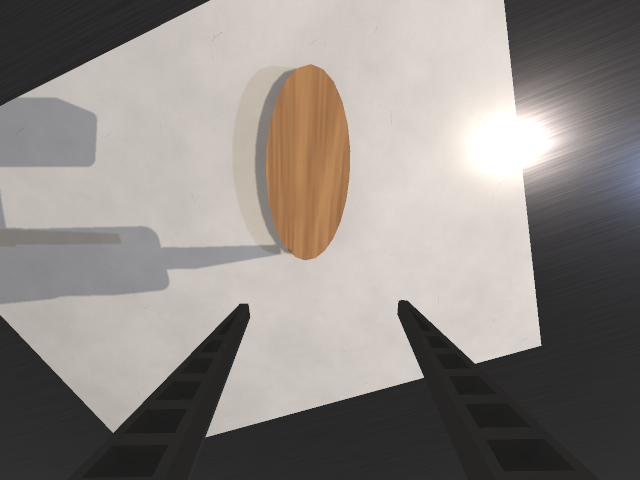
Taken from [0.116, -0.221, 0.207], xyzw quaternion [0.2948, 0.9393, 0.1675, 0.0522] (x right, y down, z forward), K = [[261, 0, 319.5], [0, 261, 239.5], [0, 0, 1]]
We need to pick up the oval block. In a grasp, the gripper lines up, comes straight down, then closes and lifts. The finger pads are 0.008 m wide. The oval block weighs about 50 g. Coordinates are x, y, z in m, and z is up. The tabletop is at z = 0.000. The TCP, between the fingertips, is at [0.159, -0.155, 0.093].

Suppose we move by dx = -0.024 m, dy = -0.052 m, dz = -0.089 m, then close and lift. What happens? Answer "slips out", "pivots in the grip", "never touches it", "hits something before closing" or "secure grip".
secure grip

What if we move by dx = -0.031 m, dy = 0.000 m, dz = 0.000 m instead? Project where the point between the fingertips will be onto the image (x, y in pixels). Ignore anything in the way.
[374, 278]

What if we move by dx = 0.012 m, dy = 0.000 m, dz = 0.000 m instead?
[304, 320]

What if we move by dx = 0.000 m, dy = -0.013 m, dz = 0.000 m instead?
[308, 291]
